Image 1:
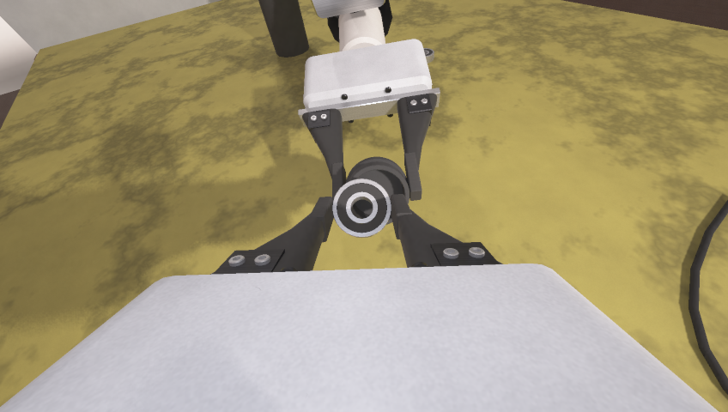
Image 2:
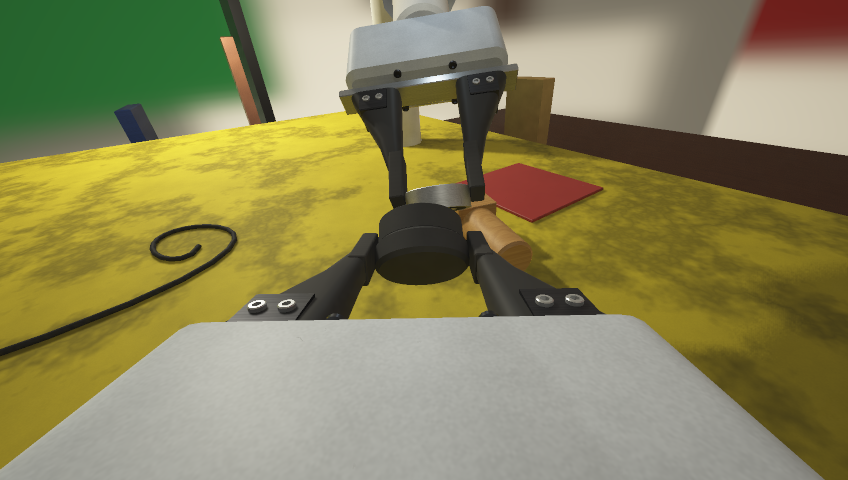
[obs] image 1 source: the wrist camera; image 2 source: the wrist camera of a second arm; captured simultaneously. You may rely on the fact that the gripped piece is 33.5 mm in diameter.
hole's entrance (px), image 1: (377, 196)
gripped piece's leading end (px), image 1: (362, 210)
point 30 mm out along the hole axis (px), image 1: (379, 214)
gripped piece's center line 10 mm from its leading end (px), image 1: (361, 207)
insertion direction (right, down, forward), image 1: [-0.01, -0.34, 0.94]
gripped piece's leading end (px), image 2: (439, 210)
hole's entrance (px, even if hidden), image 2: (420, 225)
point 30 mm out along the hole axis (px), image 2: (417, 177)
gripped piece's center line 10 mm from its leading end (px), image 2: (436, 191)
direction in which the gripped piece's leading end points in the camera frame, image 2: [0.12, 0.99, 0.01]
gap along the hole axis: 10 mm
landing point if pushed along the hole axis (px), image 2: (440, 227)
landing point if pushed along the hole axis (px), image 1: (362, 204)
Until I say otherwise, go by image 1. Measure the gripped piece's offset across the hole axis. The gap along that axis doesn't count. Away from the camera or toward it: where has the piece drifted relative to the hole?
Away from it
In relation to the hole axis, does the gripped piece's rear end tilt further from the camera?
no
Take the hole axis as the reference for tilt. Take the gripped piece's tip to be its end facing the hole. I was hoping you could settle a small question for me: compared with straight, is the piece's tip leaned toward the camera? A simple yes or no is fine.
No
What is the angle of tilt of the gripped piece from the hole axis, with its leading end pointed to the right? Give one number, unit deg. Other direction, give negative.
-1
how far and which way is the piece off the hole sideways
10 mm left
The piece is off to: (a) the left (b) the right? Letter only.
a
